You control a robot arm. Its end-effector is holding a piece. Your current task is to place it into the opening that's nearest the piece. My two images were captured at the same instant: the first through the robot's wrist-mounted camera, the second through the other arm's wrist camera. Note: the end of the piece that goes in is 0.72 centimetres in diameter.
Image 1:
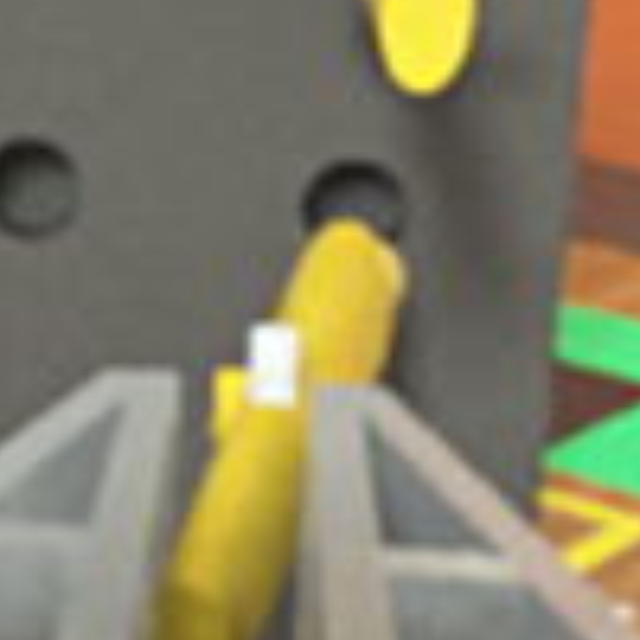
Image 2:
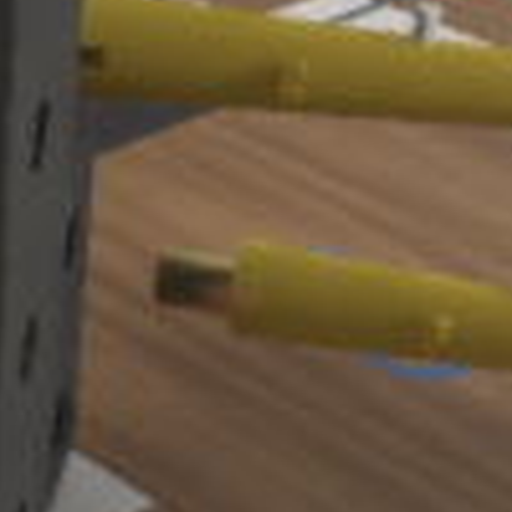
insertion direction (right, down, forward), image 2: [-0.97, -0.16, 0.20]
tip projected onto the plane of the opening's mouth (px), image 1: [350, 241]
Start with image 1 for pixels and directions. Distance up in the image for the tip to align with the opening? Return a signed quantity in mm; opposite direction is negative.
+2.5
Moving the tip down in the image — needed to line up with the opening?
no
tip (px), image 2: [162, 274]
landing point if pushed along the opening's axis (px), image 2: [68, 262]
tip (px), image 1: [354, 282]
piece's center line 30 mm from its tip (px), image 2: [413, 315]
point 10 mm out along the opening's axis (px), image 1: [357, 244]
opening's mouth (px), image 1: [354, 210]
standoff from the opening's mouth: 11.5 mm
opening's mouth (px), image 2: [69, 244]
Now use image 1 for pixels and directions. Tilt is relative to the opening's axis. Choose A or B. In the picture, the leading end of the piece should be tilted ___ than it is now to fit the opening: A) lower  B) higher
B
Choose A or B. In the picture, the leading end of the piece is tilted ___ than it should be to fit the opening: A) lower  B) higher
A
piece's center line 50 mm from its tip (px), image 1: [255, 504]
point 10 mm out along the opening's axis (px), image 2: [151, 254]
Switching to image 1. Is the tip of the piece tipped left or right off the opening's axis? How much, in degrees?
right, 7.3 deg
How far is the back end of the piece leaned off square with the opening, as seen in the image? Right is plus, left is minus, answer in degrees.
-7.3°
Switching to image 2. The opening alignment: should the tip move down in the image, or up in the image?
up
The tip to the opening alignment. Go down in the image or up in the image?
up
